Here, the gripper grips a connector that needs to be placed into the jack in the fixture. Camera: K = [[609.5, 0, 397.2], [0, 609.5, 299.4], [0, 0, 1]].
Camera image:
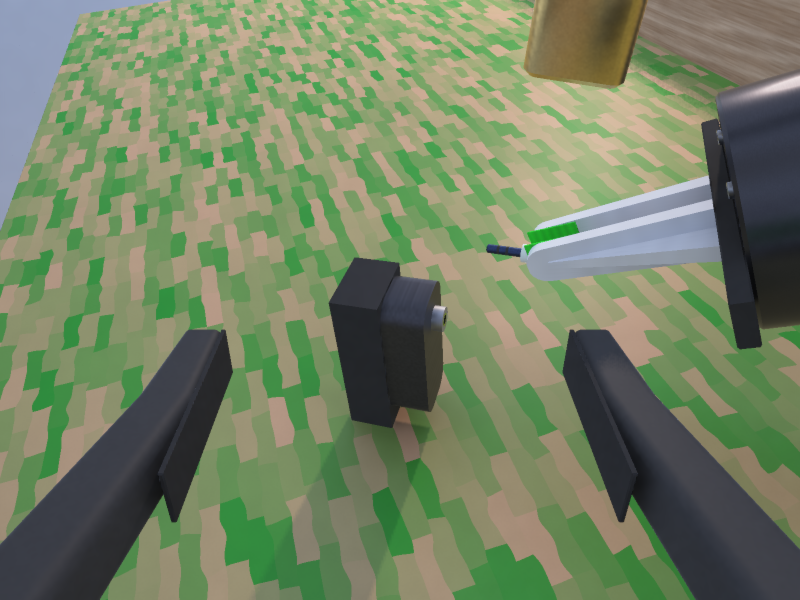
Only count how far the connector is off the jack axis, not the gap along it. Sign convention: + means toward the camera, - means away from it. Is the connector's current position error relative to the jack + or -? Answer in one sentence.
The error is -.
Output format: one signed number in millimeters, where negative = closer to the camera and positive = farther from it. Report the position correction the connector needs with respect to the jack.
-9.7
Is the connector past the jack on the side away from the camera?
Yes
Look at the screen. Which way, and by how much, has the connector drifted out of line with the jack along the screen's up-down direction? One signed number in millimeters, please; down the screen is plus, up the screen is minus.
-29.5 mm
